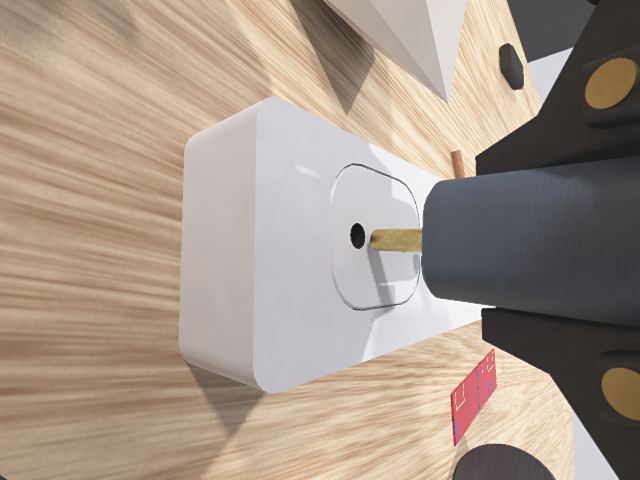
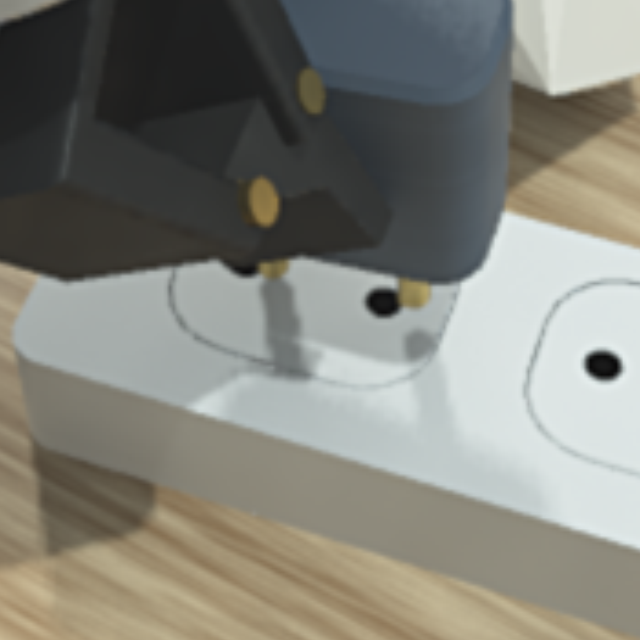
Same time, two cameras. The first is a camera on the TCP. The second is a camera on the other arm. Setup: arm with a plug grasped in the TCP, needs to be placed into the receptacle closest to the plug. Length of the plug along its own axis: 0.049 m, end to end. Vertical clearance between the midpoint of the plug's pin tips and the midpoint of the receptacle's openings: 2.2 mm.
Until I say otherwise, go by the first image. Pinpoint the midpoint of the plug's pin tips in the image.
(401, 241)
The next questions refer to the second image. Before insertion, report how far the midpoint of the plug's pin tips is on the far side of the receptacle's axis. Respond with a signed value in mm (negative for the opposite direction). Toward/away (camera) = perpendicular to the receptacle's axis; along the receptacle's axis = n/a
-1.4
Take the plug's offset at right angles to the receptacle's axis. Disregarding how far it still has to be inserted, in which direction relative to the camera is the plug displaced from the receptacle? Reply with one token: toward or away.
toward
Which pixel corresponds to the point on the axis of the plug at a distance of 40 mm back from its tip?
(323, 68)
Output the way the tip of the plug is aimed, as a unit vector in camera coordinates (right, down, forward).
[0.13, 0.47, 0.87]
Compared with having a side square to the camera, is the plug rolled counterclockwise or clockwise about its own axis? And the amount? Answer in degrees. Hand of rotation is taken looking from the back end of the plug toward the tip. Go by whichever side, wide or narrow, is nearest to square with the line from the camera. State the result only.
Clockwise, 22°
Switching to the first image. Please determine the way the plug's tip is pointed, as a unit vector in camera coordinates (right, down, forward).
[-0.69, -0.02, 0.73]
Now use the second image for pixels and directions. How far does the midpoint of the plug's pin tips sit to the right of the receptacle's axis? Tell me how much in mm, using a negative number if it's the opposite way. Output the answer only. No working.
3.7
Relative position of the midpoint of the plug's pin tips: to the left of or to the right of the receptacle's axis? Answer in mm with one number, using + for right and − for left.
3.7
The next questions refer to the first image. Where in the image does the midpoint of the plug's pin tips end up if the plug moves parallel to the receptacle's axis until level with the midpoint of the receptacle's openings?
(392, 242)
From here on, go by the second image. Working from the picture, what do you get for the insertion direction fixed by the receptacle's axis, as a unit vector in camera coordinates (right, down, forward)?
[0.02, 0.50, 0.87]
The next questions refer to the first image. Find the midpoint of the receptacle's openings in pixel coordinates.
(383, 239)
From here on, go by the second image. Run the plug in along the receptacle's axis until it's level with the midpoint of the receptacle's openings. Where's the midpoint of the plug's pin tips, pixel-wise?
(342, 293)
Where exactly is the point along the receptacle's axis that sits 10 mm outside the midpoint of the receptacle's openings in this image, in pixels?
(318, 233)
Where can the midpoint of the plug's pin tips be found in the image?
(343, 282)
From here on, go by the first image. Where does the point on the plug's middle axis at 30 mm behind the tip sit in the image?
(565, 244)
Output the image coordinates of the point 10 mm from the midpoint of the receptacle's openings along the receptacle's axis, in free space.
(427, 236)
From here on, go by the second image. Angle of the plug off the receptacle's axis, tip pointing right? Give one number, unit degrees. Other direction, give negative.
6
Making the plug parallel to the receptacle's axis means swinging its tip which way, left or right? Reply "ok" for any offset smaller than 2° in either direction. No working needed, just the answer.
Left
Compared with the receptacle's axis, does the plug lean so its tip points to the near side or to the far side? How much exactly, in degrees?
Far side, 2°
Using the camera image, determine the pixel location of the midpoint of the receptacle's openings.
(314, 282)
